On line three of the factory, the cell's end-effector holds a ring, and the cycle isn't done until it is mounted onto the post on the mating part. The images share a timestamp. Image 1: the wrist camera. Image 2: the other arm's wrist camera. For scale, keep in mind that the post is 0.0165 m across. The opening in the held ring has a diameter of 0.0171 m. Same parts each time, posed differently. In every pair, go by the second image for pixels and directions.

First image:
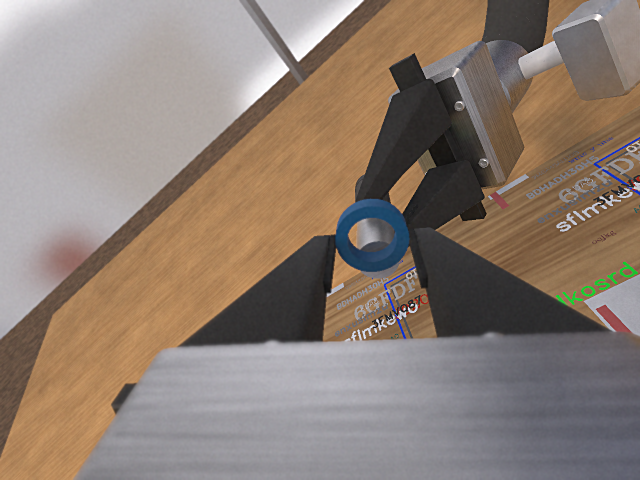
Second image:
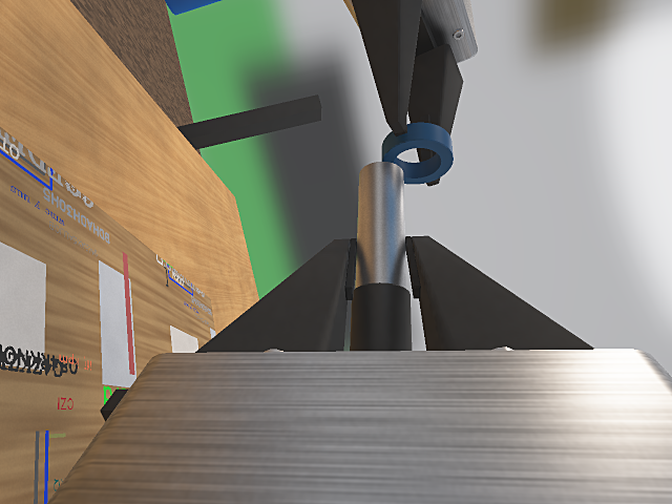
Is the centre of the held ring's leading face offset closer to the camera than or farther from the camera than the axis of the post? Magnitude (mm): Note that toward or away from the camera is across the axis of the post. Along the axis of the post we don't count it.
Closer, 3.4 mm
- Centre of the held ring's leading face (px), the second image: (416, 164)
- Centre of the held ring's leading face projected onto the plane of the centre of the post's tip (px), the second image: (417, 168)
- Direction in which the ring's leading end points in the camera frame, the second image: [-0.05, 0.90, -0.43]

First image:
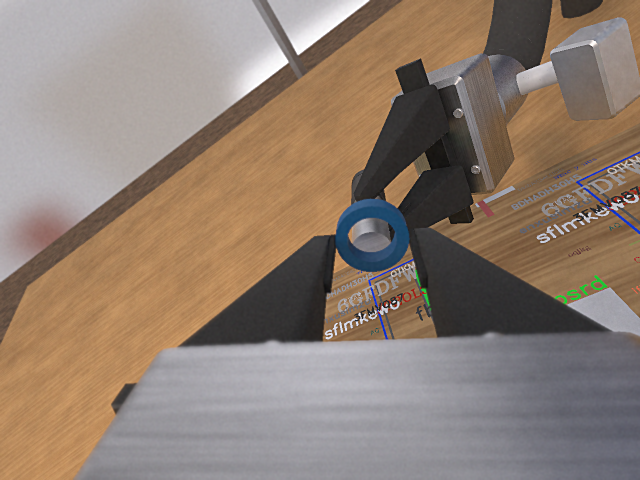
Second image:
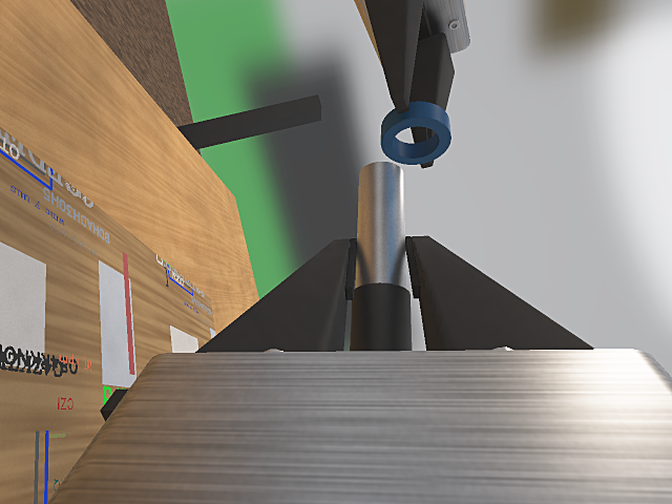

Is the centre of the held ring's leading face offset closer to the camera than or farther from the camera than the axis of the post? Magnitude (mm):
Closer, 4.3 mm
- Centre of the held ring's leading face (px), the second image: (415, 143)
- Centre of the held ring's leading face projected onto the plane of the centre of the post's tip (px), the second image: (416, 166)
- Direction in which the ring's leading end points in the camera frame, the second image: [-0.05, 0.90, -0.43]

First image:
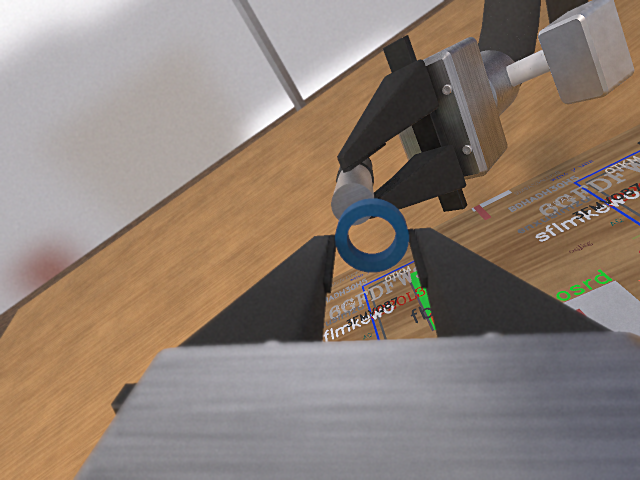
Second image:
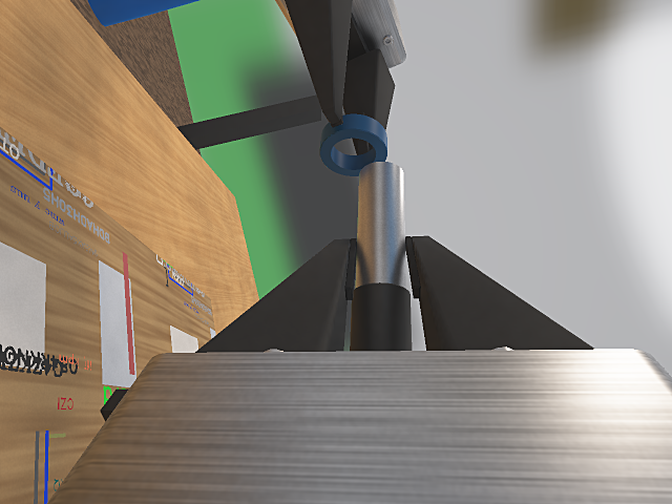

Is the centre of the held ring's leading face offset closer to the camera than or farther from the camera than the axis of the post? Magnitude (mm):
Closer, 2.5 mm
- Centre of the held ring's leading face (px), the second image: (353, 154)
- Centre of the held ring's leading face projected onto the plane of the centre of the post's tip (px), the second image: (352, 171)
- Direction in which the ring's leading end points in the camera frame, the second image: [-0.04, 0.88, -0.47]

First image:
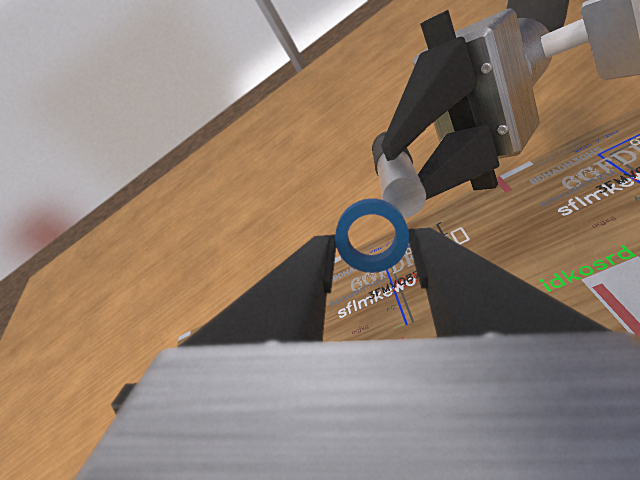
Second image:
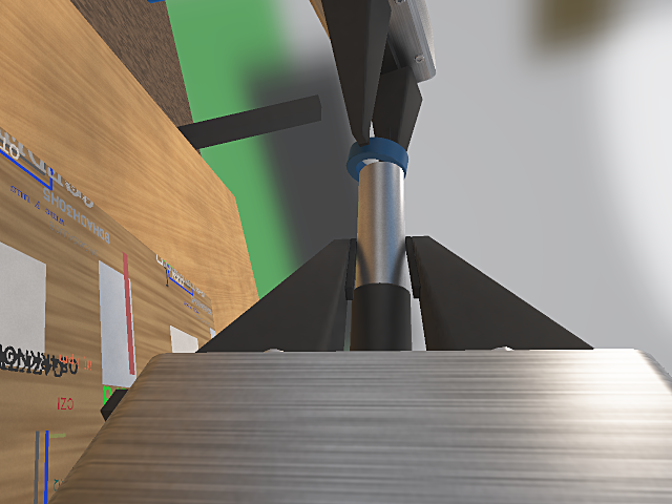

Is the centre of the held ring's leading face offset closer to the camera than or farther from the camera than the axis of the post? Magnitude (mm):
Farther, 15.1 mm
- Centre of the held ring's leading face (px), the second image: (375, 171)
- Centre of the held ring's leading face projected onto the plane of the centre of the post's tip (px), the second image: (375, 198)
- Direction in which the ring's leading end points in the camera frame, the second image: [-0.20, 0.91, -0.36]

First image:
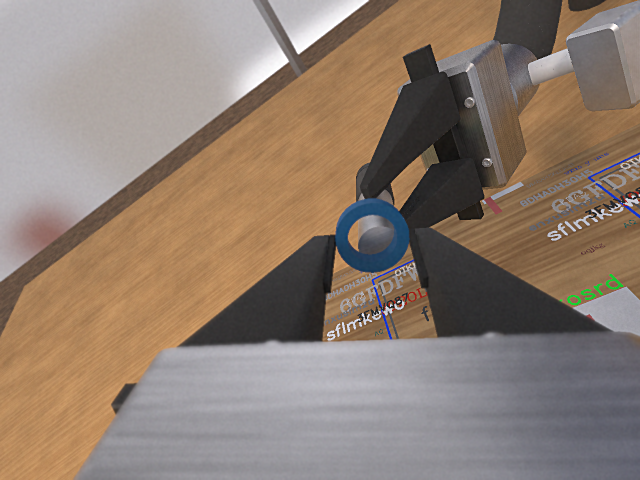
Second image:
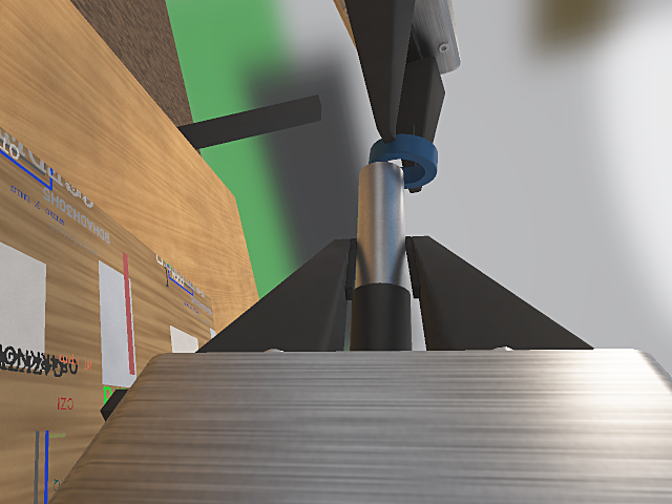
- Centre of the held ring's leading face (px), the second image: (401, 172)
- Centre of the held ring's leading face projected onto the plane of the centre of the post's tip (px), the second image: (401, 176)
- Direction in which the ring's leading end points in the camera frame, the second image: [-0.13, 0.94, -0.32]
